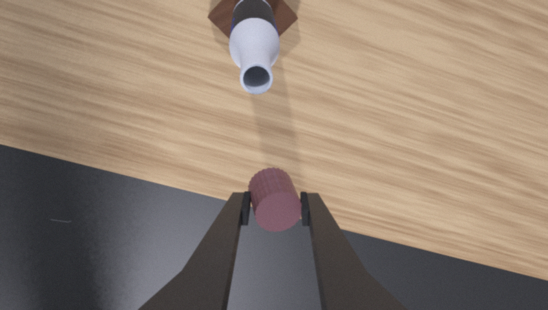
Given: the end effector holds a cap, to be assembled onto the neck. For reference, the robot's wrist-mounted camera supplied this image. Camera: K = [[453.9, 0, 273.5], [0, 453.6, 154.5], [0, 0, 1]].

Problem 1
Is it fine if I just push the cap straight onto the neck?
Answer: Not yet. Swing the cap's tail end 8° left, pivoting on its leading end. Move the cap 0.19 cm left and 3.98 cm towards the camera. Then push it straight on.
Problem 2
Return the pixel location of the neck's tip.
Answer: [256, 79]
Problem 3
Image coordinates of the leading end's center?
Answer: [270, 186]
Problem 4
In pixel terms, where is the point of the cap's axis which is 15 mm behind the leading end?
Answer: [278, 211]
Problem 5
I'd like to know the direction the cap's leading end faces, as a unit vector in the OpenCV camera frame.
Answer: [-0.20, -0.49, 0.85]
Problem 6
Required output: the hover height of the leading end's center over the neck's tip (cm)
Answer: 0.13 cm
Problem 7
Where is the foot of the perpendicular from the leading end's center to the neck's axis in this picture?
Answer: [256, 80]
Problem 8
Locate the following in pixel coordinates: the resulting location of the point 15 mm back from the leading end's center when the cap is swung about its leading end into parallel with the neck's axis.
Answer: [272, 211]
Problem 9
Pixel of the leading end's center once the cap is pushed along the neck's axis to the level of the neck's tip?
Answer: [269, 184]
